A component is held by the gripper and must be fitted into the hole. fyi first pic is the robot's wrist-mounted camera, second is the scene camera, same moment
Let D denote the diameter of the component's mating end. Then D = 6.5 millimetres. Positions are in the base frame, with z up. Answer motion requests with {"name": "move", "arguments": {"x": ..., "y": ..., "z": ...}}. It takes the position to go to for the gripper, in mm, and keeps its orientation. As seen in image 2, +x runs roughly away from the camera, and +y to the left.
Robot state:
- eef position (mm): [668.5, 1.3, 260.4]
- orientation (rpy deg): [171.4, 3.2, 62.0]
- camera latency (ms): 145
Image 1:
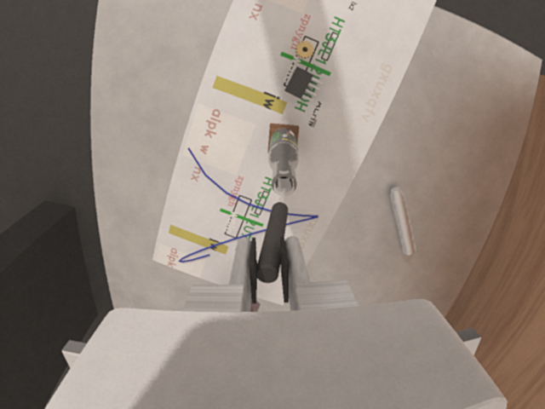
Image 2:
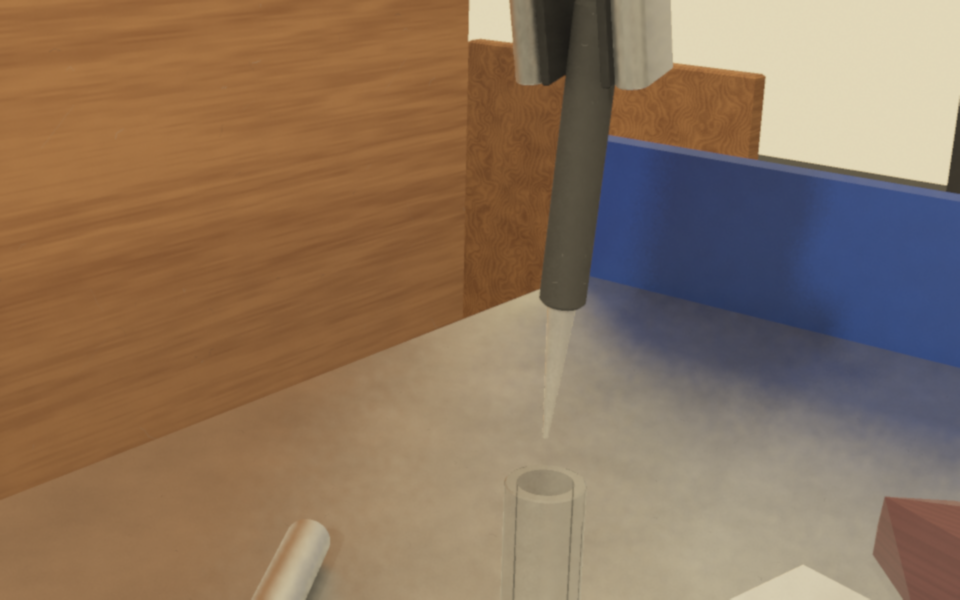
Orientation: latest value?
[171.4, 3.2, 62.0]
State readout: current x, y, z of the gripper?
[668.5, 1.3, 260.4]
